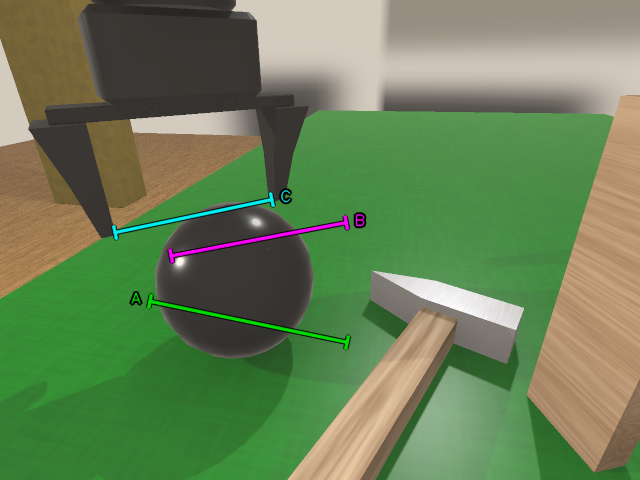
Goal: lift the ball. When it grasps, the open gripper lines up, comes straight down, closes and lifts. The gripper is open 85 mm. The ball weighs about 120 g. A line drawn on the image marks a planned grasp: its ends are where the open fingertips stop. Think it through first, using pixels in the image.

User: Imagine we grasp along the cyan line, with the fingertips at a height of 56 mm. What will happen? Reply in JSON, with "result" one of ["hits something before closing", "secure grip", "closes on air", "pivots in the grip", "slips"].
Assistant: Open fingertips: (115, 232) and (271, 199)
Way in: clear.
Between the pads: nothing. They close 7 mm to the side of it.
Answer: {"result": "closes on air"}
